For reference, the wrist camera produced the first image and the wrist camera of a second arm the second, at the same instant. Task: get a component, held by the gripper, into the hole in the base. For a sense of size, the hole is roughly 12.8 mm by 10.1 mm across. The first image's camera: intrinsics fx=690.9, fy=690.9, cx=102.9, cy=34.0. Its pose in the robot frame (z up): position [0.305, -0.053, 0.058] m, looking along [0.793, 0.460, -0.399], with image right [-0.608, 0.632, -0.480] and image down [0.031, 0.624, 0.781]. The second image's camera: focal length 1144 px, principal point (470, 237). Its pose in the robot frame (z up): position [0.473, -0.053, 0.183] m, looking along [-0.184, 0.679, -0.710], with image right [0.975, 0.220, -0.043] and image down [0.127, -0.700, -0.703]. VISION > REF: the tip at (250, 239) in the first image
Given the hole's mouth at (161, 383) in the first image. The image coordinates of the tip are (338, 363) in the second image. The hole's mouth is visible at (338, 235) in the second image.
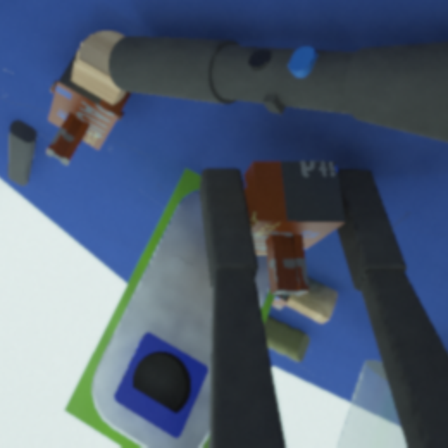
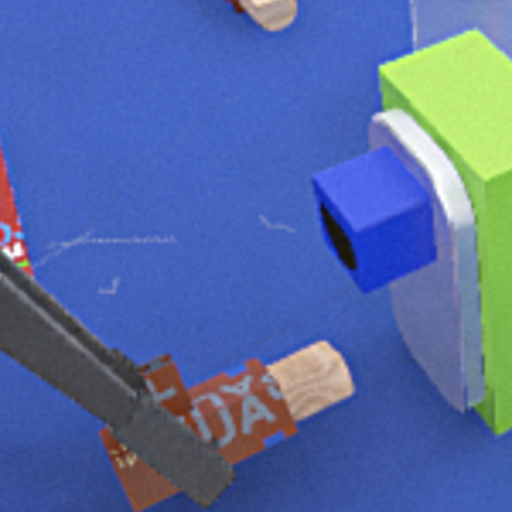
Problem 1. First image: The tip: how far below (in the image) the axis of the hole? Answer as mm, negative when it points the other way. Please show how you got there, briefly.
Tip at (250, 239), hole at (161, 383)
Gap along the axis ≈ 2.9 mm
Pushed straight in, it lands at (247, 241)
Its miss has a component of 142.0 px up in the image
Scale that way ≈ 4.77 px/mm
Offset = 142.0 / 4.77 = 29.8 mm
Final answer: -29.8
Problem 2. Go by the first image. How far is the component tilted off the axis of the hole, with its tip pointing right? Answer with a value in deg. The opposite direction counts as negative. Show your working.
Tip at (250, 239)
30 mm back along its center line: (280, 208)
If it were straight, that would be at (279, 209)
The difference has a component of 1.0 px right
At about 5.2 px/mm, that's 1.0 / 5.2 = 0.2 mm
Its rear end leans asin(0.2 / 30) = 0° that way
Final answer: 0
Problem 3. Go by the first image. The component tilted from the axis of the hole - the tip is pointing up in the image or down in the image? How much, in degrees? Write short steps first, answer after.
Tip at (250, 239)
30 mm back along its center line: (280, 208)
If it were straight, that would be at (279, 209)
The difference has a component of 0.4 px up in the image
At about 5.26 px/mm, that's 0.4 / 5.26 = 0.1 mm
Its rear end leans asin(0.1 / 30) = 0° that way
Final answer: 0 deg
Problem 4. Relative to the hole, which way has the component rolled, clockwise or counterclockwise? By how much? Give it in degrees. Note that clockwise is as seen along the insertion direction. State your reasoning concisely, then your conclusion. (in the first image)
Across its tip, its midline runs from (248, 218) to (252, 260)
Matched to the hole, that would run from (258, 221) to (242, 257)
So it's rolled about 28° counterclockwise
Final answer: counterclockwise, 28 deg
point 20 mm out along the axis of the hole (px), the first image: (169, 382)
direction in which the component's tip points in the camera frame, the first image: [0.00, 0.46, 0.89]
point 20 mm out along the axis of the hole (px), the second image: (225, 285)
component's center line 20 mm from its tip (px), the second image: (240, 411)
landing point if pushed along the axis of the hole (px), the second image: (351, 357)
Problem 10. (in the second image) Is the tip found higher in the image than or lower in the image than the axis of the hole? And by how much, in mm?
lower, 20.3 mm
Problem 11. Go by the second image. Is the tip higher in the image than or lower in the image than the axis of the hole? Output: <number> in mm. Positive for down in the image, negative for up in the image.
+20.3
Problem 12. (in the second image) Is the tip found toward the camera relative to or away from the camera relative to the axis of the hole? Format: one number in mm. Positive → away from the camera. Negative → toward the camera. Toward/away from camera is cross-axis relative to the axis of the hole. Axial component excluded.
+30.4
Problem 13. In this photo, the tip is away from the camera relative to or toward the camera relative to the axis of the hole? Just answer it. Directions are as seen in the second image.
away
